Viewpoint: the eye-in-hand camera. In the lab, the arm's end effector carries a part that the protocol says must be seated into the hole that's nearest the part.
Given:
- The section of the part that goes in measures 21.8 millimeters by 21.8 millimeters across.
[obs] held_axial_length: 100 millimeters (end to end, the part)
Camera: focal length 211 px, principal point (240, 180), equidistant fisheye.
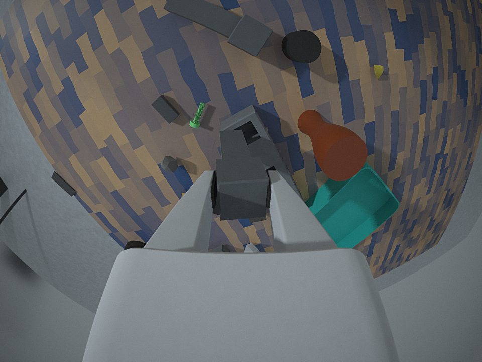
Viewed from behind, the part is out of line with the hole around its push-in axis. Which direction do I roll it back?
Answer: Counterclockwise

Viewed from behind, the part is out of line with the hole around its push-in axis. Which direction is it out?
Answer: Clockwise

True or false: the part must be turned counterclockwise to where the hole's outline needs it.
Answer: True

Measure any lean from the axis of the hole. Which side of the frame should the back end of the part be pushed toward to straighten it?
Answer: Left

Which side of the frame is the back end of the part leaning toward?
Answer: Right

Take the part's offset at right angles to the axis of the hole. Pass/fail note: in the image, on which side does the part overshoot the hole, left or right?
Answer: Left

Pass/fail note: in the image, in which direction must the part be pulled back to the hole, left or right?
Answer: Right
